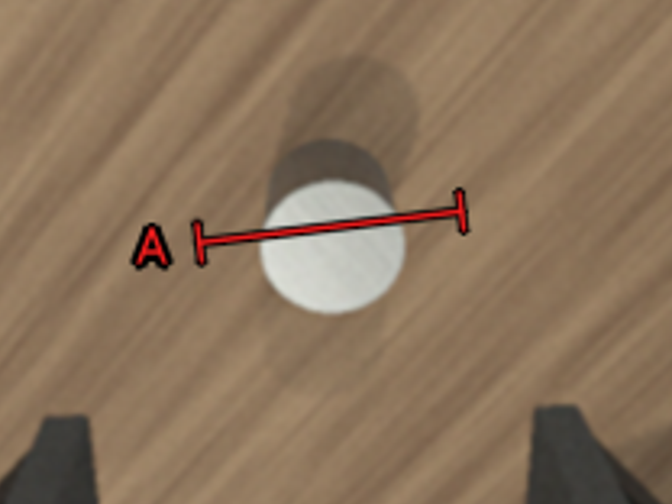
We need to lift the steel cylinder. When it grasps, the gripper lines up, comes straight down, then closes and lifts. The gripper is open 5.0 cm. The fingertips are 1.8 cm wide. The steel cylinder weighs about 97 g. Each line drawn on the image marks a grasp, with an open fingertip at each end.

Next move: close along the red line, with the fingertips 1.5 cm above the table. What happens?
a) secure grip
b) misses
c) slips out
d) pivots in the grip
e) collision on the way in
a
